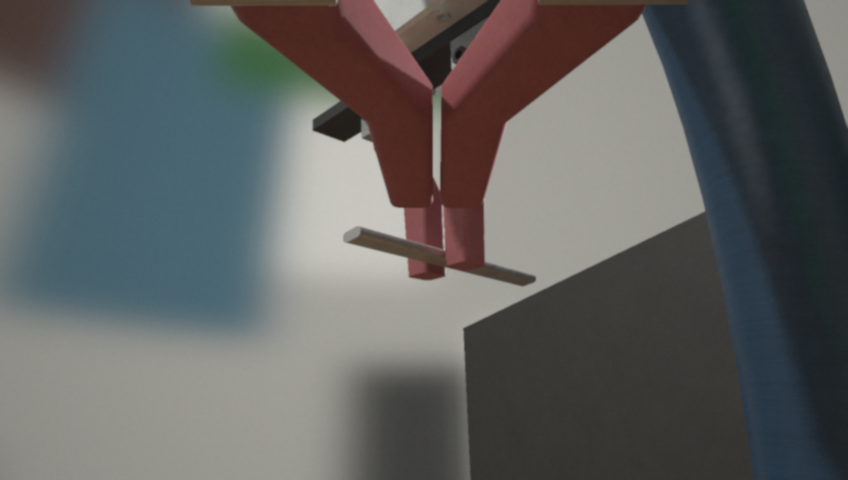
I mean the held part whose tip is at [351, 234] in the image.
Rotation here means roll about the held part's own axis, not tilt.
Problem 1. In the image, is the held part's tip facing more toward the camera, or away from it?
toward
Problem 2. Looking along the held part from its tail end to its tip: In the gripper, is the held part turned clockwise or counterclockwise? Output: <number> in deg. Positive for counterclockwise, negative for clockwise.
-7
